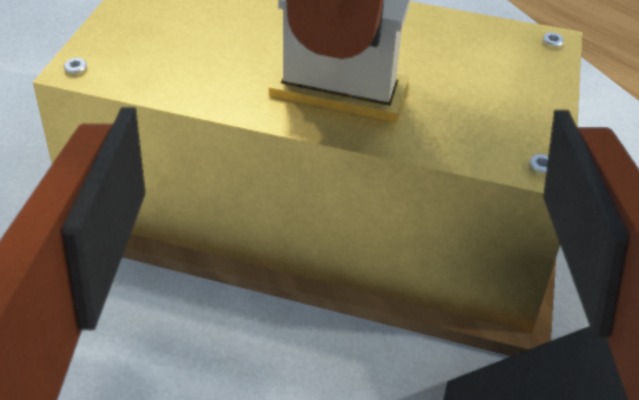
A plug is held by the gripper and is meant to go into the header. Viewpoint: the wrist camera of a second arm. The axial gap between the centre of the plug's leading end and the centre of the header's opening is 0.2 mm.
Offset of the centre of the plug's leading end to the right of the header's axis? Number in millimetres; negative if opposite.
0.0
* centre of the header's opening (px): [339, 81]
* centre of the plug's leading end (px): [339, 80]
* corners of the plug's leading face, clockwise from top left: [293, 59], [396, 80], [388, 103], [282, 81]
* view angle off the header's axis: 50°
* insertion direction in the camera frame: [-0.04, 0.79, 0.61]
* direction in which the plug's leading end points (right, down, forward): [-0.04, 0.79, 0.61]
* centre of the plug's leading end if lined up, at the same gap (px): [339, 80]
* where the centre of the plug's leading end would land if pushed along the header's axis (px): [339, 81]
